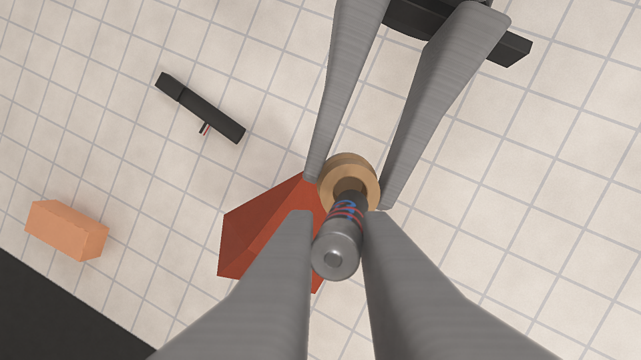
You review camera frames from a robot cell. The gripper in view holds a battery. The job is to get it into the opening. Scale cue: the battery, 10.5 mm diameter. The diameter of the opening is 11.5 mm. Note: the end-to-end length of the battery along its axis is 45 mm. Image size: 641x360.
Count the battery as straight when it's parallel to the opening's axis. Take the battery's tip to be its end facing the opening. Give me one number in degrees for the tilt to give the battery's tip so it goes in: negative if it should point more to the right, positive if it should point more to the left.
+9°

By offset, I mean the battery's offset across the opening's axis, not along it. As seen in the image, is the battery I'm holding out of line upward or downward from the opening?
downward

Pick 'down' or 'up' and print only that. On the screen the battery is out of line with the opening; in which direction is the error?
down
